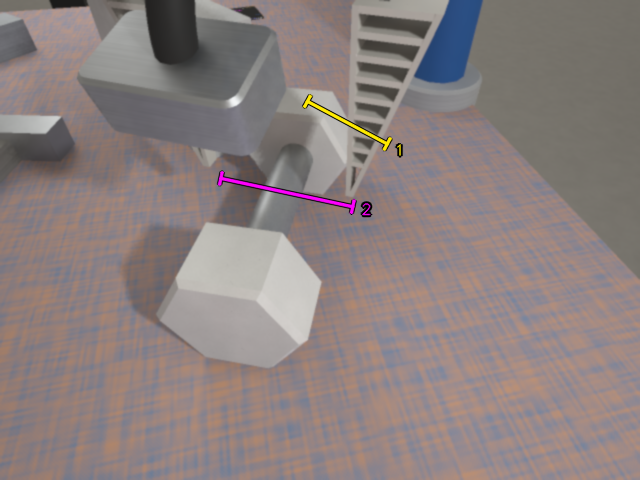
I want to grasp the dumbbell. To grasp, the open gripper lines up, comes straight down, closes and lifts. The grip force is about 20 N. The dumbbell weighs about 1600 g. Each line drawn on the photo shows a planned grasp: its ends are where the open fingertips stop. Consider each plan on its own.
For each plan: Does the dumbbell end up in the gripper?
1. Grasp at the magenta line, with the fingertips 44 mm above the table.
No.
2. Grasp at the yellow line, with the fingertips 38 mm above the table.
No.
